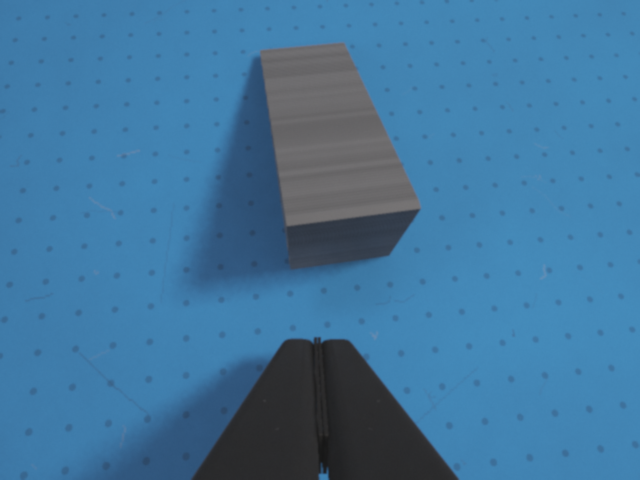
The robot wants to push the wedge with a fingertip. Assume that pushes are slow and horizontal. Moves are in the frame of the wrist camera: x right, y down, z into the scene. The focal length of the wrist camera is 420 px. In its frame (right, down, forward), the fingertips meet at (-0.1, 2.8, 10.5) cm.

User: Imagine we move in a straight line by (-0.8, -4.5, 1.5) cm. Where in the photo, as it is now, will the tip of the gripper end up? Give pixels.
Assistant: (288, 179)

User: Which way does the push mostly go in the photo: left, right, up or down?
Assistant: up

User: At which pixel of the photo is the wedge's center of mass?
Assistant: (327, 158)

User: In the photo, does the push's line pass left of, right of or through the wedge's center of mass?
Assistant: Left of it

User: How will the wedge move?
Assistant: It slides, and turns clockwise by about 20° (seen from above).
